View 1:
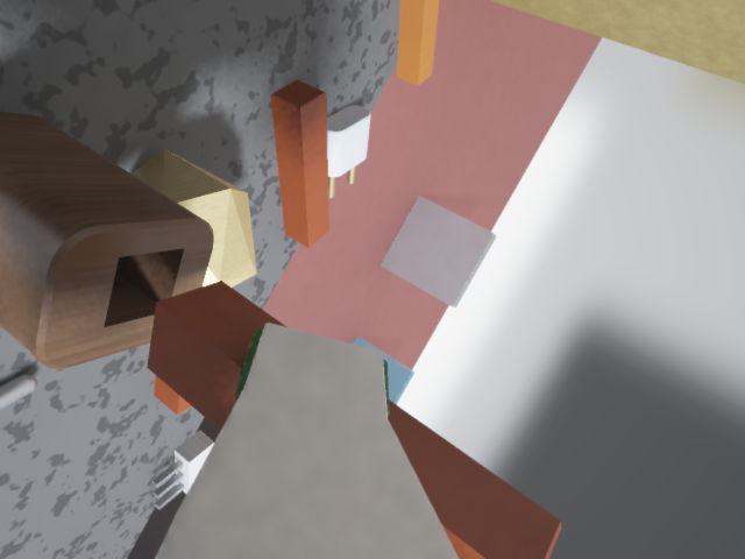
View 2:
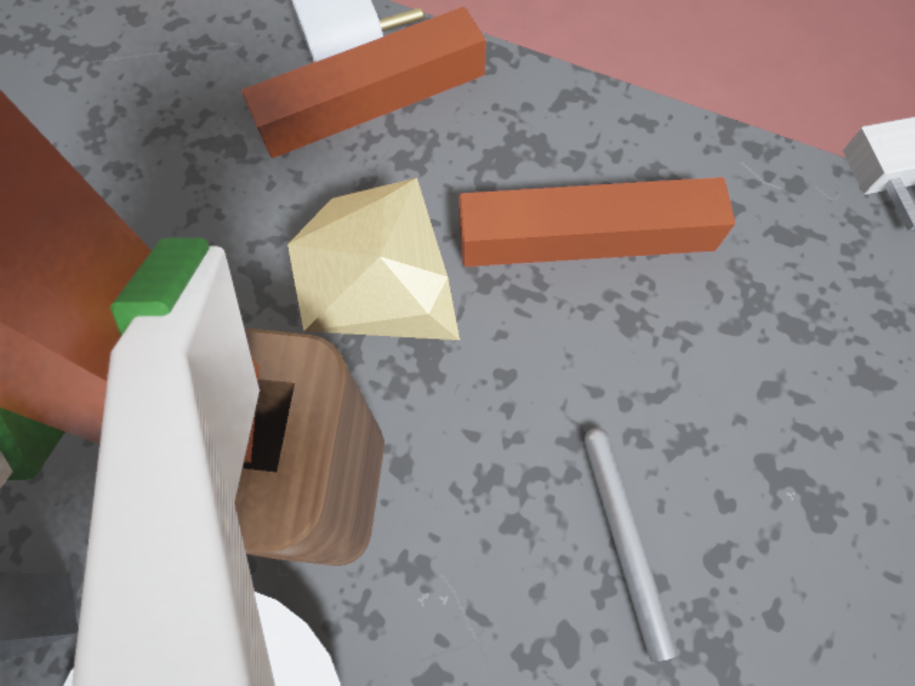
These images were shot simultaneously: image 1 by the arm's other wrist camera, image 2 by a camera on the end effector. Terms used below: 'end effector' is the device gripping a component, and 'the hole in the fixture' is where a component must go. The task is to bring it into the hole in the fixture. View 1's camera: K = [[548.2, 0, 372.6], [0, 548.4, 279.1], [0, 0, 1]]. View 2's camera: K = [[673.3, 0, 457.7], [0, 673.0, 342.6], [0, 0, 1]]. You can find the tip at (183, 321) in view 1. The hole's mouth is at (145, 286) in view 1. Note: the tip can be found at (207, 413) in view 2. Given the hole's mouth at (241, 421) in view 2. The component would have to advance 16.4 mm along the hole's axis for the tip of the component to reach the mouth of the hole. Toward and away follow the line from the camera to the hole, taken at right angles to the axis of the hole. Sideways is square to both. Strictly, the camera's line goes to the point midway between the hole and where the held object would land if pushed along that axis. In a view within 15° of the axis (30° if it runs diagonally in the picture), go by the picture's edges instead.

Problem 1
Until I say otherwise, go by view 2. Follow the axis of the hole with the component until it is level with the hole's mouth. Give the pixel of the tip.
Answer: (236, 434)
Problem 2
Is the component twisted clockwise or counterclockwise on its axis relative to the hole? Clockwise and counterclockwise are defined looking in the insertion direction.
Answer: Counterclockwise
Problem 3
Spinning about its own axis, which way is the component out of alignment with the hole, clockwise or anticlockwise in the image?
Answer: It's out anticlockwise.
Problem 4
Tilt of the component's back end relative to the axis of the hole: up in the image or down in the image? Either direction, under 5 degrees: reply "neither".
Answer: neither
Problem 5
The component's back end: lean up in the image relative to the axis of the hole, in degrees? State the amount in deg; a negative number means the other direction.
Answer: -1
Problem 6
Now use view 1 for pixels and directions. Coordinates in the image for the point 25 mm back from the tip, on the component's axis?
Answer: (261, 382)
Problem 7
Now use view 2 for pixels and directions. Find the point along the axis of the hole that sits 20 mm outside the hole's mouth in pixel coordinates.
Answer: (205, 394)
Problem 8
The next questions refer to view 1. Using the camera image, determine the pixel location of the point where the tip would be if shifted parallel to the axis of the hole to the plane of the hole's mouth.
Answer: (136, 286)
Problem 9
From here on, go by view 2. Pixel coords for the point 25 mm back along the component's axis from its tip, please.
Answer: (146, 374)
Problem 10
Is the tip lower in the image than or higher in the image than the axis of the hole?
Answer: Lower
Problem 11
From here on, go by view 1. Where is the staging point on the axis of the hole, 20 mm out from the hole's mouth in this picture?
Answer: (202, 328)
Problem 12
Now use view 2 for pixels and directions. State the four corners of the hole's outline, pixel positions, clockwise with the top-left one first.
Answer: (207, 373), (295, 382), (276, 472), (185, 462)
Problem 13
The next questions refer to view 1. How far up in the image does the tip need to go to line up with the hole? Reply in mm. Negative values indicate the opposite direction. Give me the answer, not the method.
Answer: 1.3
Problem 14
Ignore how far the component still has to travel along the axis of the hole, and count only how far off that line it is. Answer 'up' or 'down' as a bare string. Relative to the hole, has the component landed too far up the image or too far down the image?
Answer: down
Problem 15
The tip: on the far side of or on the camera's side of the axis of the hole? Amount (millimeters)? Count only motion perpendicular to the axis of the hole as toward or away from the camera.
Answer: 2.4 mm to the camera's side
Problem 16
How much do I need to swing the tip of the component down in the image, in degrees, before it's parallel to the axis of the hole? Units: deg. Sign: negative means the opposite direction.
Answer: 1
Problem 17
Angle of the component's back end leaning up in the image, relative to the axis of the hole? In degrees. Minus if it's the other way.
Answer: -1
